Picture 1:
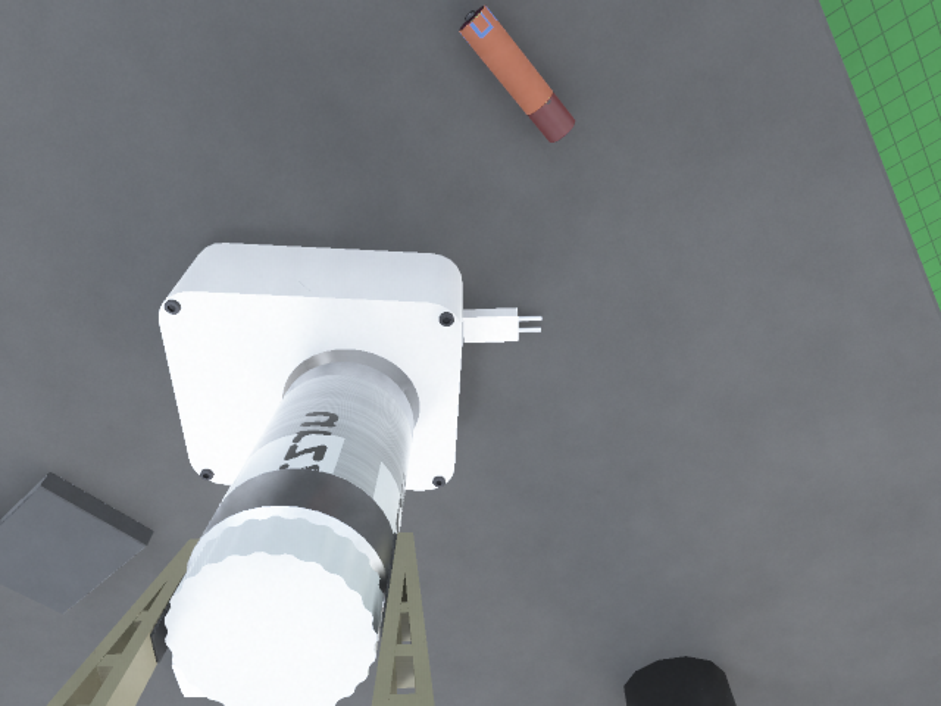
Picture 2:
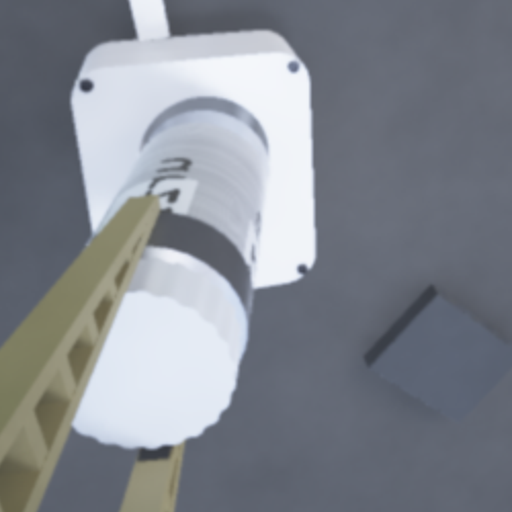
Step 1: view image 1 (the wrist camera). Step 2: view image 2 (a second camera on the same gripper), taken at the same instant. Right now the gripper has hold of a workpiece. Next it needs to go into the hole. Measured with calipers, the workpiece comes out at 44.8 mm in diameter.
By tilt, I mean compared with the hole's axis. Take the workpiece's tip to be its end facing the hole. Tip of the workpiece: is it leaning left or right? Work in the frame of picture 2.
Right.
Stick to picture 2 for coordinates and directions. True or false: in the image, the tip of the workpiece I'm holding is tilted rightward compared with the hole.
True
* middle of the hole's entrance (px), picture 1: (351, 405)
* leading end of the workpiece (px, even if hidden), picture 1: (347, 421)
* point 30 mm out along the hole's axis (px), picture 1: (339, 465)
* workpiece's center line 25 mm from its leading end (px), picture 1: (335, 458)
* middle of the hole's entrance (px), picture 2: (205, 157)
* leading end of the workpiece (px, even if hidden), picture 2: (207, 167)
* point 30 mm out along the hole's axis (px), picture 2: (211, 194)
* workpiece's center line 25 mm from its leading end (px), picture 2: (195, 201)
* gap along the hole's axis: 8.4 mm
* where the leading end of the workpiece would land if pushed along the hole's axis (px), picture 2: (205, 157)
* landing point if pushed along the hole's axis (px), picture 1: (351, 405)
